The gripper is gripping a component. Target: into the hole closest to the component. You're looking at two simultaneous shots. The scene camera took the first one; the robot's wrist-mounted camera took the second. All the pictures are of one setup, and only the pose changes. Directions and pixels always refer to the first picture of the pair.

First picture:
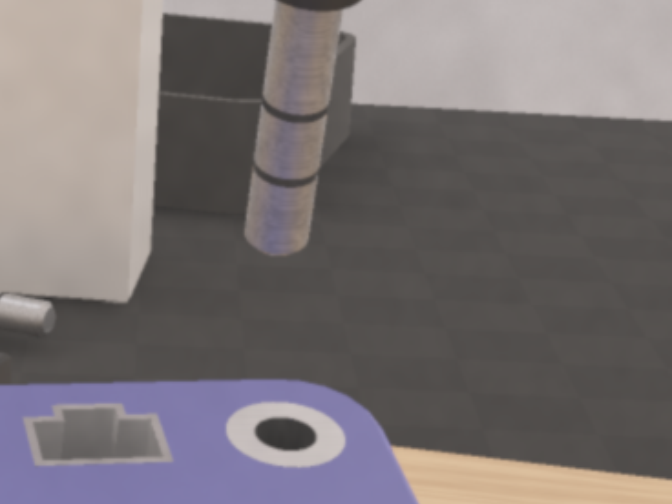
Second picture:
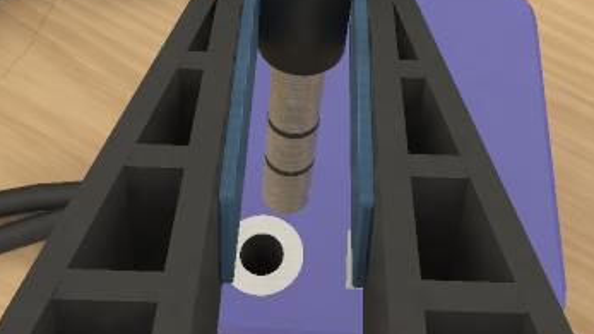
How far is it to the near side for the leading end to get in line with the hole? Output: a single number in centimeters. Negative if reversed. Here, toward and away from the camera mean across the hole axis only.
0.0
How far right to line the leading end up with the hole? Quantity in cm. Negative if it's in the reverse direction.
0.4
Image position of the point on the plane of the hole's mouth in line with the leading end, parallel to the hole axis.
x=250, y=427
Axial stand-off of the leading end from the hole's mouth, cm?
2.2 cm

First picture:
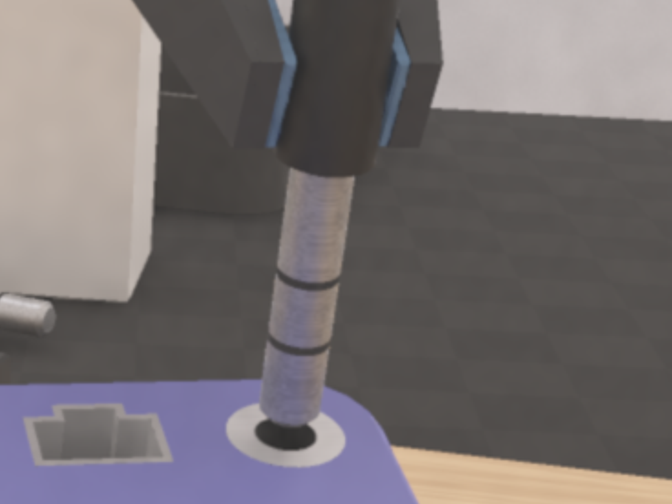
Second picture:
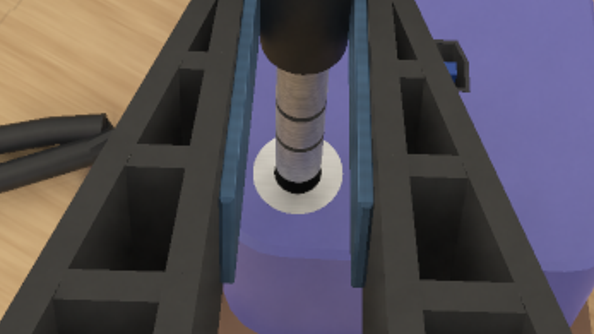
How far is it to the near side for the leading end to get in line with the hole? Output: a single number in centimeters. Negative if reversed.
0.0
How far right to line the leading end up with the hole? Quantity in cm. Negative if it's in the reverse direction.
0.0
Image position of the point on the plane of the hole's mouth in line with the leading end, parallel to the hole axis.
x=285, y=434
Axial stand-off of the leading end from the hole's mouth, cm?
0.2 cm
